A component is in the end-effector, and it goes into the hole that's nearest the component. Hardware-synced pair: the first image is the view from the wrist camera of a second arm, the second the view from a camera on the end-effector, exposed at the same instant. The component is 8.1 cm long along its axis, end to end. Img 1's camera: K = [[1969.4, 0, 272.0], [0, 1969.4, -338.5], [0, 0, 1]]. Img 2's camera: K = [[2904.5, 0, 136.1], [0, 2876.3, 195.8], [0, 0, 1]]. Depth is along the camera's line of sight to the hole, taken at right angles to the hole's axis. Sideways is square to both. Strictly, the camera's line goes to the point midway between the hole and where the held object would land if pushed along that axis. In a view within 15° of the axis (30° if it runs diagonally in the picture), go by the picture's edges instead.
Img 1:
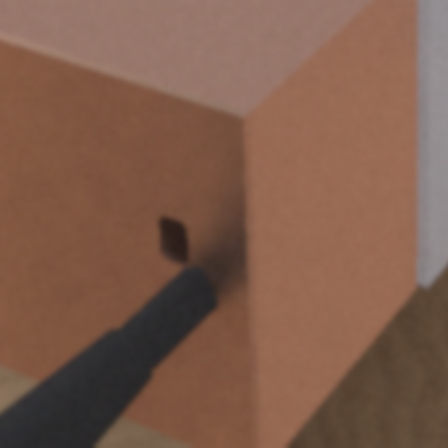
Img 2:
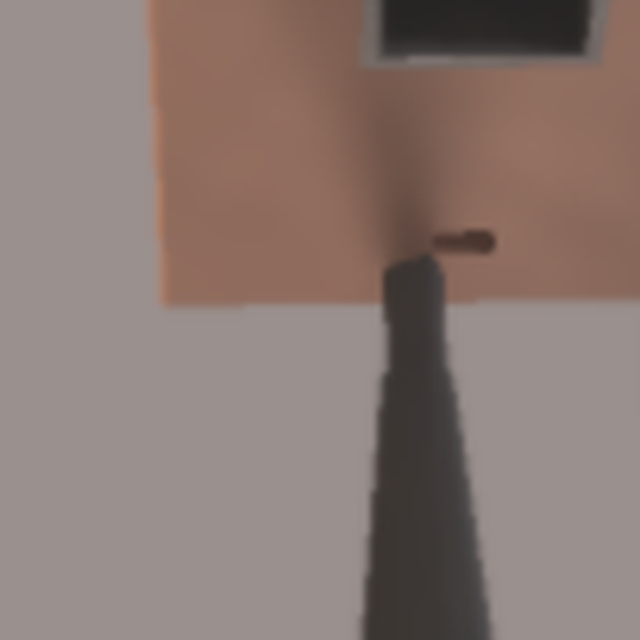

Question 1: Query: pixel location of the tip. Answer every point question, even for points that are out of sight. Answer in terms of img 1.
x=201, y=287

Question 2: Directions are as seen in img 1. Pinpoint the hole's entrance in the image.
x=173, y=240

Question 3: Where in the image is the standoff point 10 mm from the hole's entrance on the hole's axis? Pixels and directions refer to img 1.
x=94, y=317

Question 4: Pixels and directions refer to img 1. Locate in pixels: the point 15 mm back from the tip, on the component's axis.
x=72, y=410

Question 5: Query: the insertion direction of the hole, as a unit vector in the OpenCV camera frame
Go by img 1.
[0.52, -0.30, 0.80]

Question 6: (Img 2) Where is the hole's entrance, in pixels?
x=463, y=243

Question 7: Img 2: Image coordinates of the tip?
x=413, y=269

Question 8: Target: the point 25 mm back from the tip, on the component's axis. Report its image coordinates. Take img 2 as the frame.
x=425, y=609

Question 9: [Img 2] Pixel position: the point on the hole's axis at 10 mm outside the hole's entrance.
x=474, y=377

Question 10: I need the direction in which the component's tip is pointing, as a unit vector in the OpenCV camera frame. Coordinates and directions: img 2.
[0.03, -0.77, 0.64]

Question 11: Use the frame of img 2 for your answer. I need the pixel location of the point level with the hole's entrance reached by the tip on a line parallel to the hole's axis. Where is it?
x=413, y=267

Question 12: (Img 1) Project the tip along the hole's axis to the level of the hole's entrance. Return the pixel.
x=202, y=285

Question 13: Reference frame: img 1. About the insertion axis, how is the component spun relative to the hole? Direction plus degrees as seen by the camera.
CCW 27.1°

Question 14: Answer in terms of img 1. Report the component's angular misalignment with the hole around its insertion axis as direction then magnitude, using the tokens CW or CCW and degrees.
CCW 27.1

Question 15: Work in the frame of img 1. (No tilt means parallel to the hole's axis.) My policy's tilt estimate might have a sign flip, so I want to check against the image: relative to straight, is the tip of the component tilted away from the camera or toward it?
The tip is tilted toward the camera.

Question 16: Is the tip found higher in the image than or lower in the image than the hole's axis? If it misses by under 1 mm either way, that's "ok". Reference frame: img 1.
Lower

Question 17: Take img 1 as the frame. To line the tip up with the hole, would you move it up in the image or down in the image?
Up

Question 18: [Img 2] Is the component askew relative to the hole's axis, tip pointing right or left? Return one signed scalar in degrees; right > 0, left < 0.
1.1

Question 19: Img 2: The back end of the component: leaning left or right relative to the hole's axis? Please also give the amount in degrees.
Left, 1.1°

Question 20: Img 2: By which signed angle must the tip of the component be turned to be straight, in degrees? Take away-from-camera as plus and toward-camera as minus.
-2.9°

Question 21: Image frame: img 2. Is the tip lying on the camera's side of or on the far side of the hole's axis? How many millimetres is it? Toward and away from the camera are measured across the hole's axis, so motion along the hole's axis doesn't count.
Far side, 2.2 mm
